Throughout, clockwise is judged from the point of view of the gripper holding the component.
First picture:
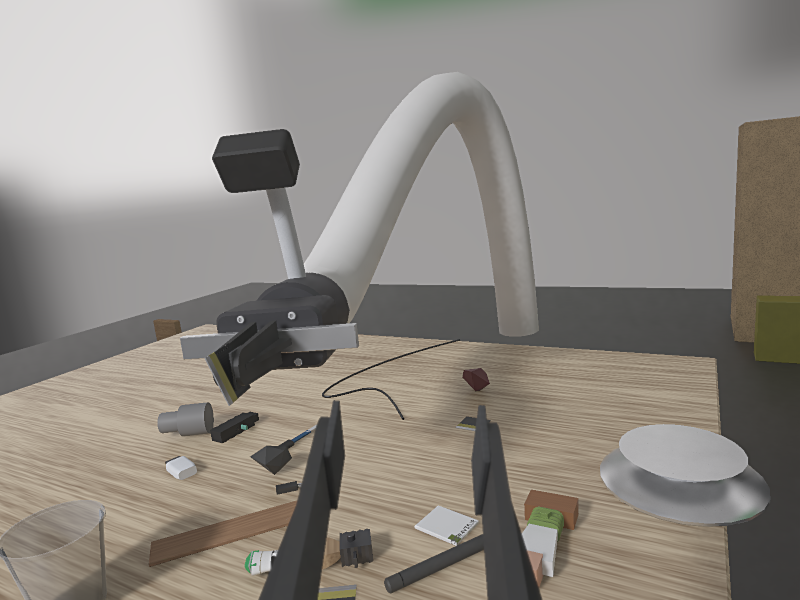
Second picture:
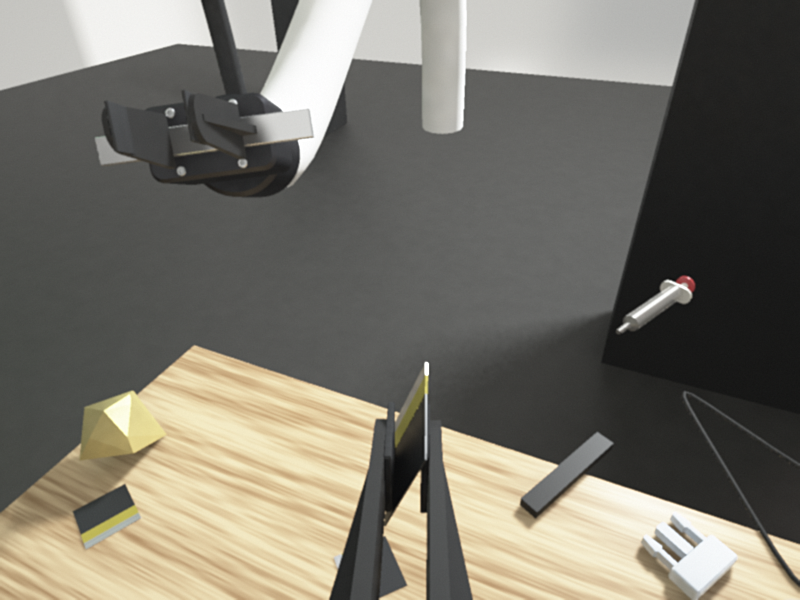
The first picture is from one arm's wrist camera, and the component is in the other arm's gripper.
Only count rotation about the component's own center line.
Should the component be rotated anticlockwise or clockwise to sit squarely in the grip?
Anticlockwise
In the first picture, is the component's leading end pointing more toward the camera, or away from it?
Toward
